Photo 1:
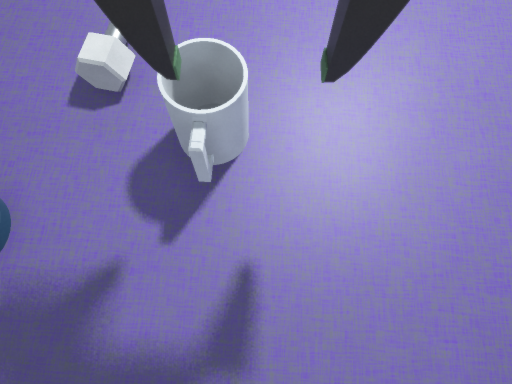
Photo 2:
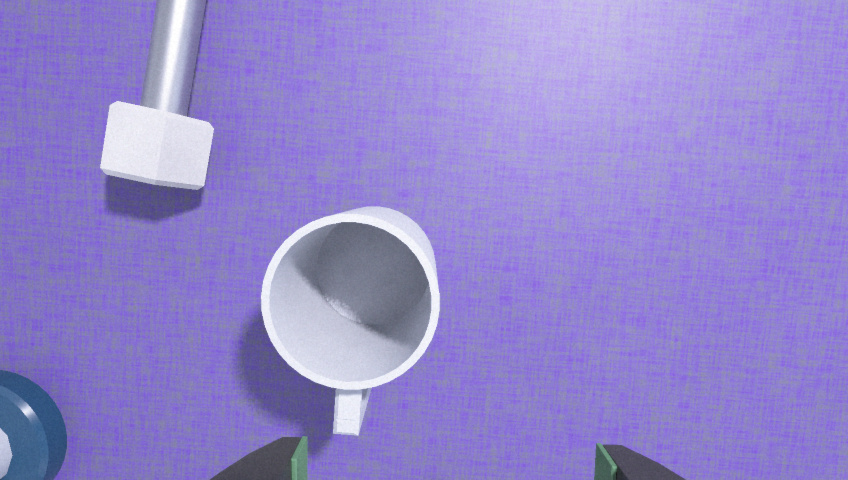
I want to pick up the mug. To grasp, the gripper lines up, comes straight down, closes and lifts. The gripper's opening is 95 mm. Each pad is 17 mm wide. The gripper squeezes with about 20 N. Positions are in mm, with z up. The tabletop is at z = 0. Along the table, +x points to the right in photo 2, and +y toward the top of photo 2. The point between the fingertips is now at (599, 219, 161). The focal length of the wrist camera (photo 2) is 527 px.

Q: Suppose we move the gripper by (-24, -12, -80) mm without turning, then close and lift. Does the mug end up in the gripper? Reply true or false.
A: true
